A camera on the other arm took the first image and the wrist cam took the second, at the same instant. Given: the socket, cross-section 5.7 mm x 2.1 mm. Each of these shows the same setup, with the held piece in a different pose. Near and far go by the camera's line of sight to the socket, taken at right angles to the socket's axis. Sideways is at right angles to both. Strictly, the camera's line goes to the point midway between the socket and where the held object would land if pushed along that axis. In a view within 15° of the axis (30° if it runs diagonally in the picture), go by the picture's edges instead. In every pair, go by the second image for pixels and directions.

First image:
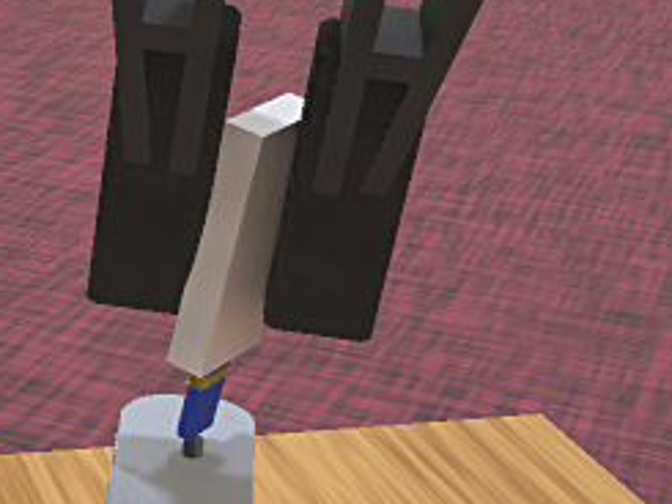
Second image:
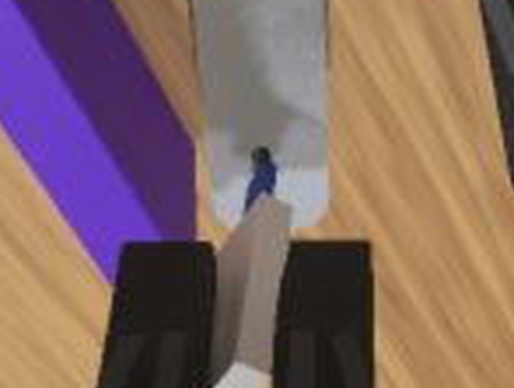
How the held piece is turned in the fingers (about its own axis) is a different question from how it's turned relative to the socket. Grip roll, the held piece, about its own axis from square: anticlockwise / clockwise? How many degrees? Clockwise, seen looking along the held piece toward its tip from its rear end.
clockwise, 30°
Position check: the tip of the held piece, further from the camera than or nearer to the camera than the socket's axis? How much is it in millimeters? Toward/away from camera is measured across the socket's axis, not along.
nearer, 0.1 mm

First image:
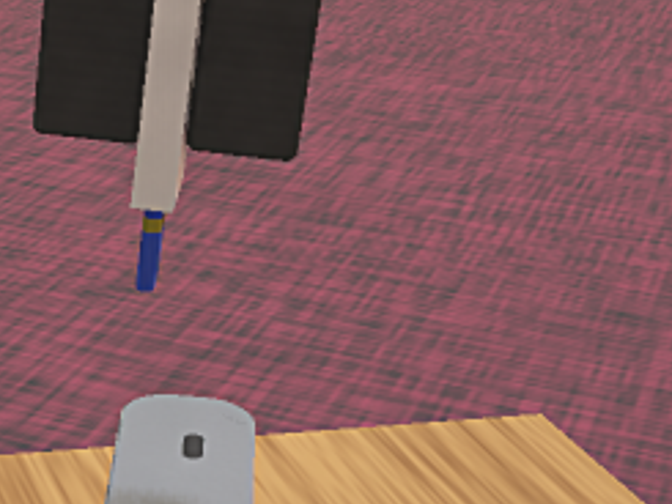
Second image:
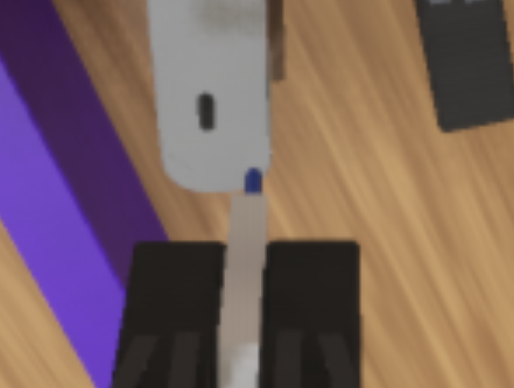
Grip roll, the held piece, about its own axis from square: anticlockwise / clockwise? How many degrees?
clockwise, 2°
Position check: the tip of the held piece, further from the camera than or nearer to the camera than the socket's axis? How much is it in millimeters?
nearer, 1.4 mm

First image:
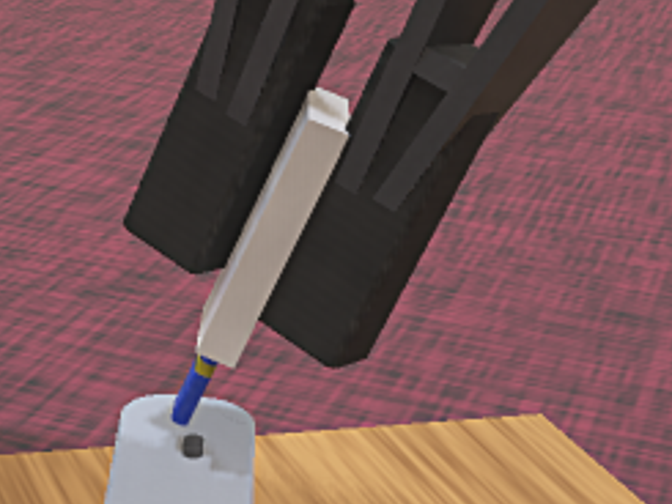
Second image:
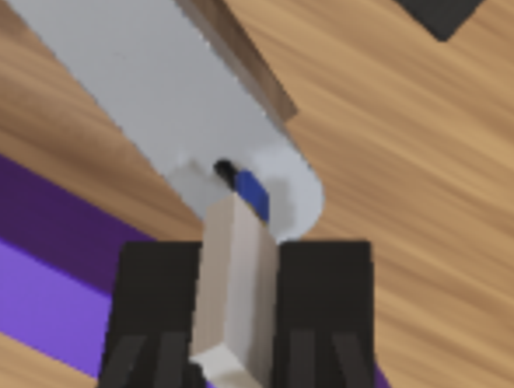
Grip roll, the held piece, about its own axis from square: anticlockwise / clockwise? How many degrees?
anticlockwise, 31°
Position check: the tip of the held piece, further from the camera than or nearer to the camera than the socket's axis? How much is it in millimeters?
further, 0.9 mm

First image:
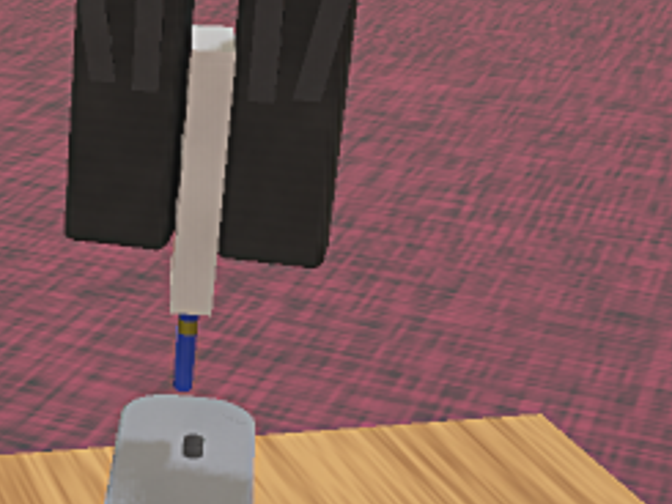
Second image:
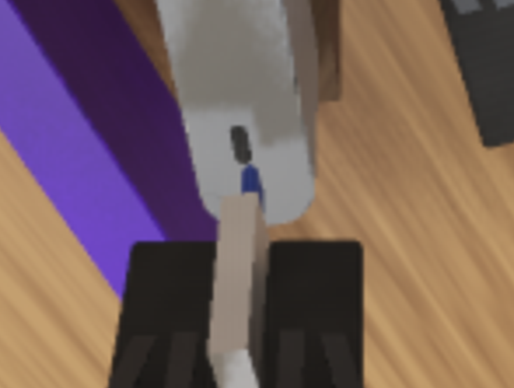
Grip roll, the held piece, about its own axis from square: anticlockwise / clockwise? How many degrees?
anticlockwise, 10°
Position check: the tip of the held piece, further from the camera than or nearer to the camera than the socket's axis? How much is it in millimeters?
further, 0.6 mm

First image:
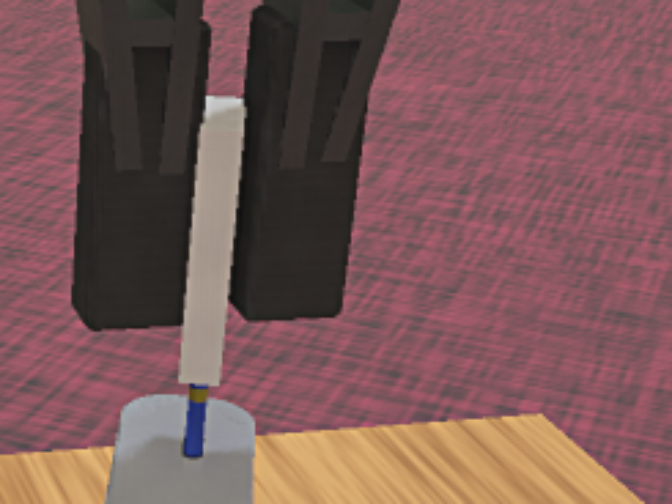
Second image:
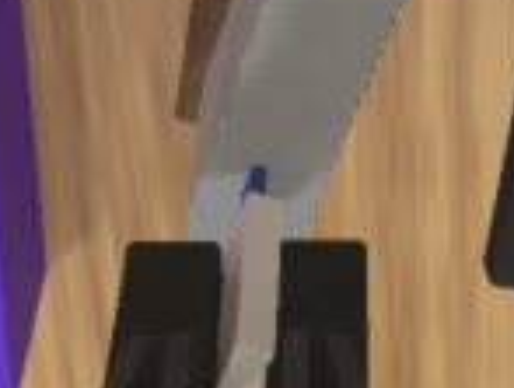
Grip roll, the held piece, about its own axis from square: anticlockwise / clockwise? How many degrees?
clockwise, 20°

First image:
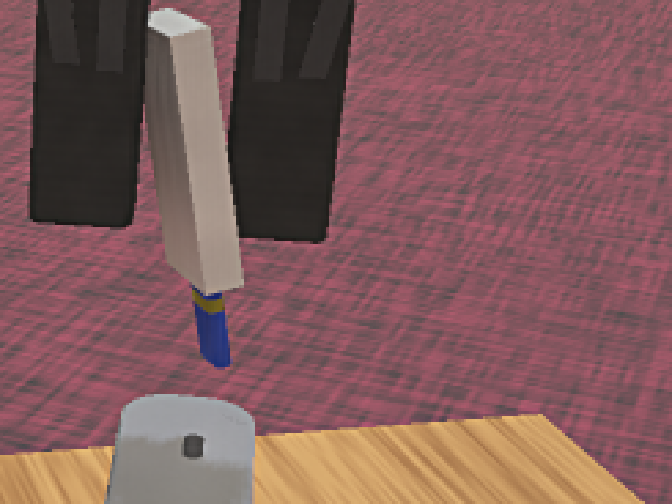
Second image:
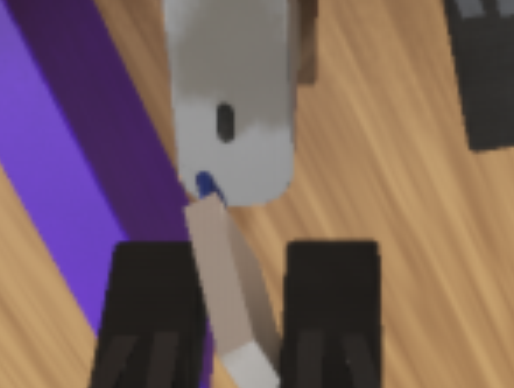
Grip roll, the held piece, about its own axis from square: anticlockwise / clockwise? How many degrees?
anticlockwise, 23°
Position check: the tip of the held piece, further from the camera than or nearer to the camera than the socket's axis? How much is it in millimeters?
further, 3.4 mm
